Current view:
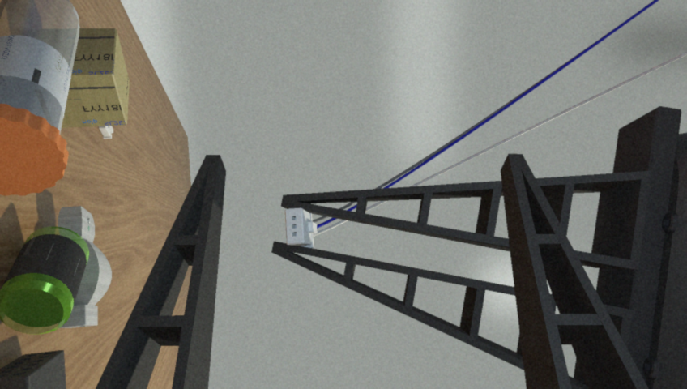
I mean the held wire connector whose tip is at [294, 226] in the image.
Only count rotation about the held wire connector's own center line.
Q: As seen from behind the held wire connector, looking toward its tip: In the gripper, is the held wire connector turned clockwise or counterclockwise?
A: Clockwise
